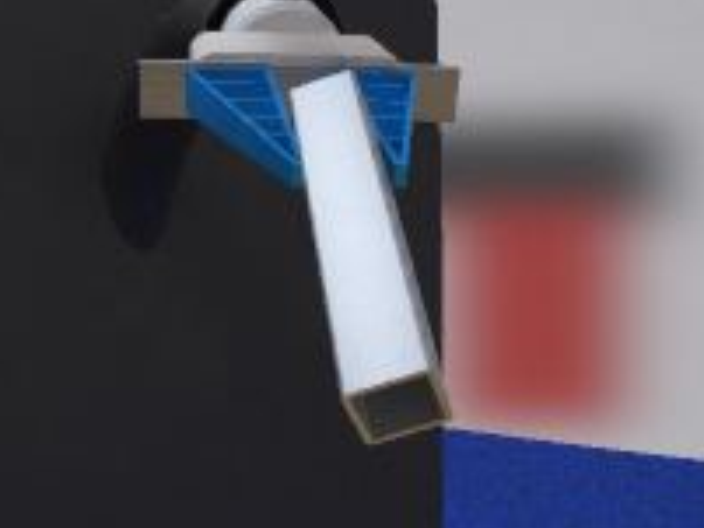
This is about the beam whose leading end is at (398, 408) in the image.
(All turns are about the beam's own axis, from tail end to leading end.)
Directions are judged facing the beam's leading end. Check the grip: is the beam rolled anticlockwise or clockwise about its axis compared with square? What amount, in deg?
25 degrees anticlockwise
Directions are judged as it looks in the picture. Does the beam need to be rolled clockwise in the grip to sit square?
yes
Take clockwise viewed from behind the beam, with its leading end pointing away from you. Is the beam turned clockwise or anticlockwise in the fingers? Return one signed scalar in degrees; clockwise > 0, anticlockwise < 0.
25
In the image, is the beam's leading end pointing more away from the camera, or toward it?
toward
